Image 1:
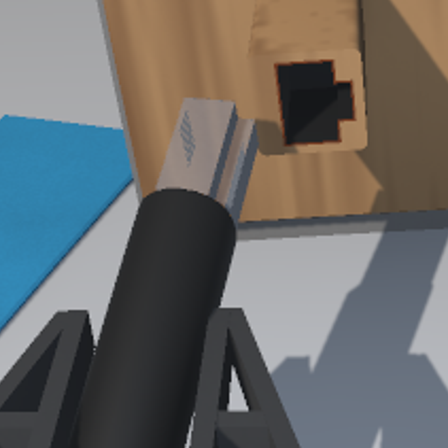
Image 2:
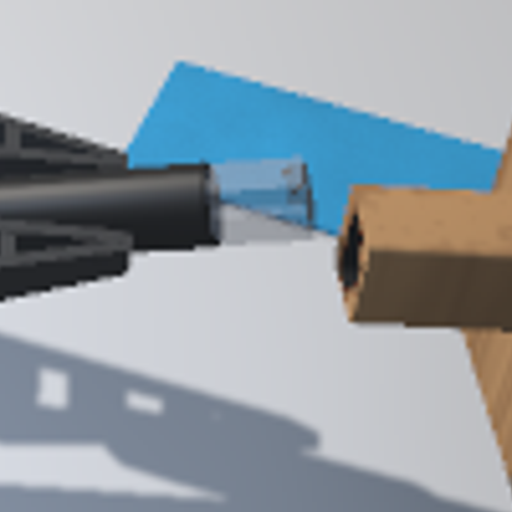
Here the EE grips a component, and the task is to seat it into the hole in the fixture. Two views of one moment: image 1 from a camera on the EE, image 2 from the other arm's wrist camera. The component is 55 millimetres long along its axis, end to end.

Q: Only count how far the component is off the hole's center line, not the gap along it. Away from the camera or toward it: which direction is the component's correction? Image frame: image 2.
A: Toward the camera.
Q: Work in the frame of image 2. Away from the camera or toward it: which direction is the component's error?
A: Away from the camera.
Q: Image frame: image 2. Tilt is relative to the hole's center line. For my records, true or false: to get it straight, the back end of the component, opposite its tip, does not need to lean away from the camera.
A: True
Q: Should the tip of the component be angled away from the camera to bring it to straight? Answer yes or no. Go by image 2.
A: yes
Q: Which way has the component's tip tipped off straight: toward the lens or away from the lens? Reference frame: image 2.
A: Toward the lens, by 21°.
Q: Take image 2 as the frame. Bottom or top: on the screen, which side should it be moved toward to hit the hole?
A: bottom
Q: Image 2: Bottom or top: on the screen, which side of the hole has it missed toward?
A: top
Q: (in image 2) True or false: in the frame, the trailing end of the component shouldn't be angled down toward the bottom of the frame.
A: True
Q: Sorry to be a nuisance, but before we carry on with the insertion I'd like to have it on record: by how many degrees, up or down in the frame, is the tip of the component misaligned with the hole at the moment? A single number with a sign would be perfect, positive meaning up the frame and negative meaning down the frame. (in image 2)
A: +7°
